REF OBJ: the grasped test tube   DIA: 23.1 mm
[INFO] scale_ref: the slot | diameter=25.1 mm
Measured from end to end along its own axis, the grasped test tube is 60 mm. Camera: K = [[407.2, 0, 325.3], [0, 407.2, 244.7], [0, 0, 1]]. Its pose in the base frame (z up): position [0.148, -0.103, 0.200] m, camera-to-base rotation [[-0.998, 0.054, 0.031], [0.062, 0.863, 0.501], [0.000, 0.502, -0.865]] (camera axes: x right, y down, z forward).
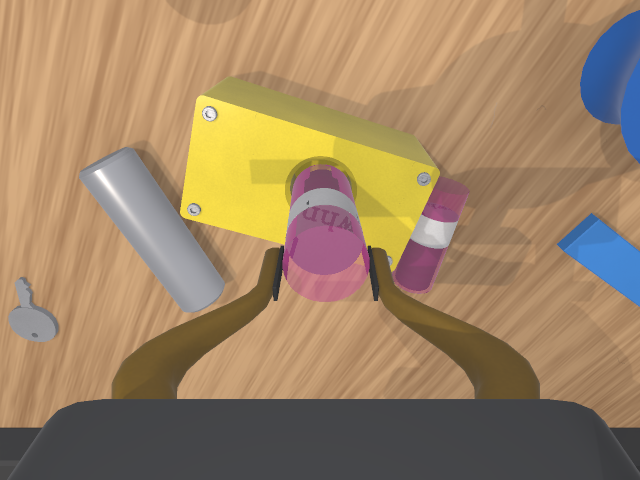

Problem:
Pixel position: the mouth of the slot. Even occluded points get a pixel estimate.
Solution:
[320, 191]

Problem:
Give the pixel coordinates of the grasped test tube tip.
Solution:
[321, 192]

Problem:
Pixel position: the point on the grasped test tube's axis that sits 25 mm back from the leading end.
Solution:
[323, 216]

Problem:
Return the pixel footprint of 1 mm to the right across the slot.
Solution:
2.5

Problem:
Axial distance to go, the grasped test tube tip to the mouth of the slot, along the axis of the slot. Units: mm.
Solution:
2 mm

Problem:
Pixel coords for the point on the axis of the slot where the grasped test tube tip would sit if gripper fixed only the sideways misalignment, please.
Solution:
[320, 193]

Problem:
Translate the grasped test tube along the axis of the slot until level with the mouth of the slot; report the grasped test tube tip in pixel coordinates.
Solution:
[321, 190]

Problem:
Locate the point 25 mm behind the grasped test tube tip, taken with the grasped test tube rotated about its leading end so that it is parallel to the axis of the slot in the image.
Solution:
[321, 220]

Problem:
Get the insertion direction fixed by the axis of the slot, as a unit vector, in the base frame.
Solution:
[0.00, 0.00, -1.00]

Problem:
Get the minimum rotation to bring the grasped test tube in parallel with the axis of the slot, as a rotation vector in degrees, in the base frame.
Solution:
[-4, 2, 0]

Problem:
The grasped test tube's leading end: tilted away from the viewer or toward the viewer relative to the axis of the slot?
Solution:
Away

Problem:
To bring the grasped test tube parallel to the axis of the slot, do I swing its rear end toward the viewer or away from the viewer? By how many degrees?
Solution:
Away, 3.9°

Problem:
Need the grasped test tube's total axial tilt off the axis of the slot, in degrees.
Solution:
4.2°
